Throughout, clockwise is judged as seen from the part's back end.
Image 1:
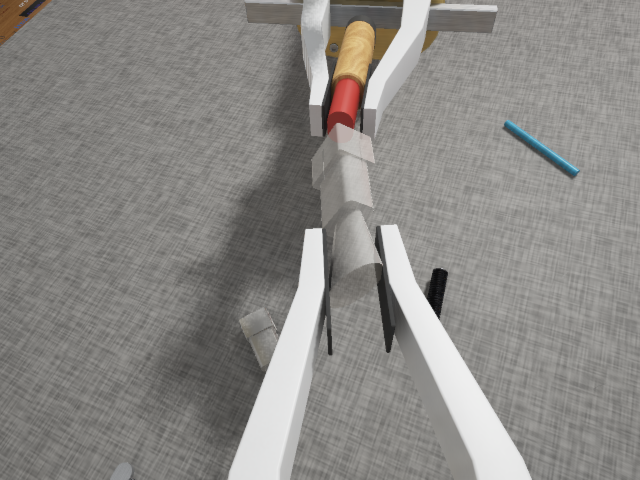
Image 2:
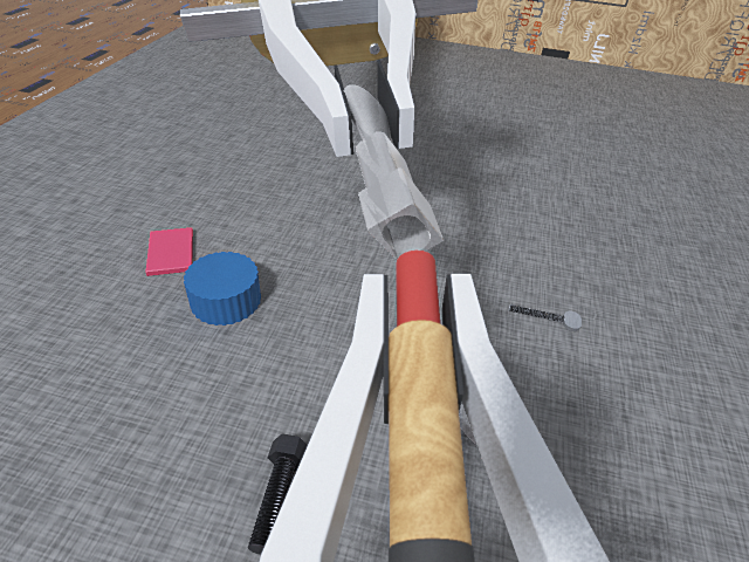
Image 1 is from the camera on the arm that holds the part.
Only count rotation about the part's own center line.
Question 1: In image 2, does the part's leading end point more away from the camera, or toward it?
Toward
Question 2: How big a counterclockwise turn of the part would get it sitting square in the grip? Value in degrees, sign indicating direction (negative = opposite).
31
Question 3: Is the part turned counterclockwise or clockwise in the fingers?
Clockwise
